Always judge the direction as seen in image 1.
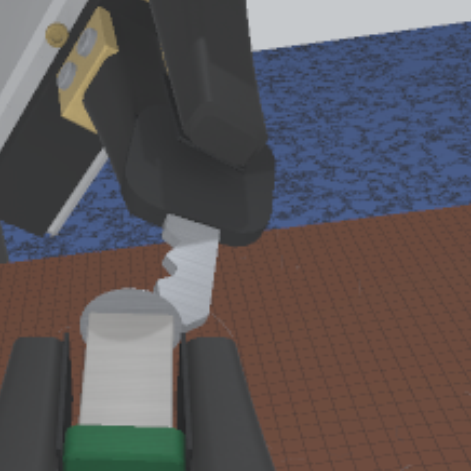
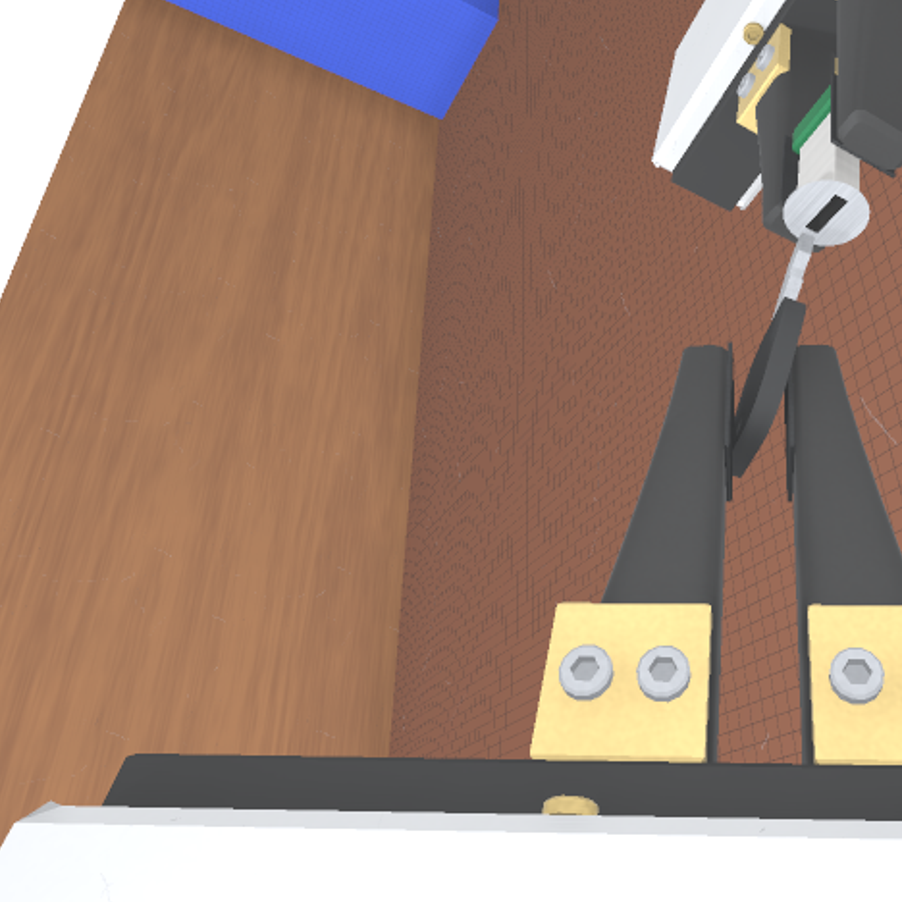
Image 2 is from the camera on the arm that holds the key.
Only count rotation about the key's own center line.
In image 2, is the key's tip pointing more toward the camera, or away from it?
Away
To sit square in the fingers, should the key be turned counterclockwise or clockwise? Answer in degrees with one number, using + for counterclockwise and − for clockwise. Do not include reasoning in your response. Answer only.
-15.7
